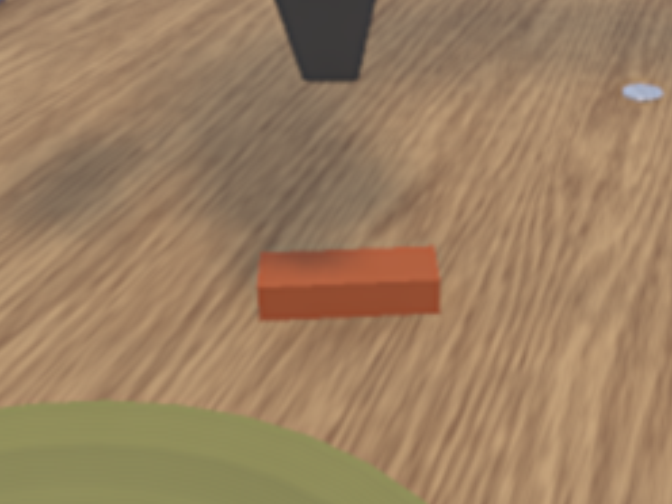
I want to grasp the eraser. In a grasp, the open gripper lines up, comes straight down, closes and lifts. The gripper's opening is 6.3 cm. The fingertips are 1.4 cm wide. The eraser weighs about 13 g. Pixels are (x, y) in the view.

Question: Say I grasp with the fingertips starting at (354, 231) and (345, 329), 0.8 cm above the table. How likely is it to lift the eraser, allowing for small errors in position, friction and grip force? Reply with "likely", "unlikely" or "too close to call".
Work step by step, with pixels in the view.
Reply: Way in: clear.
The fingers overlap it by 0.5 cm from their tips.
Width at the pads: 2.3 cm
Once gripped, the pads press on it head-on.
Weight: about 13 g
Center of mass: (349, 282), 0.0 cm horizontally from the middle of where it's gripped
The pads can hold that.
Answer: likely
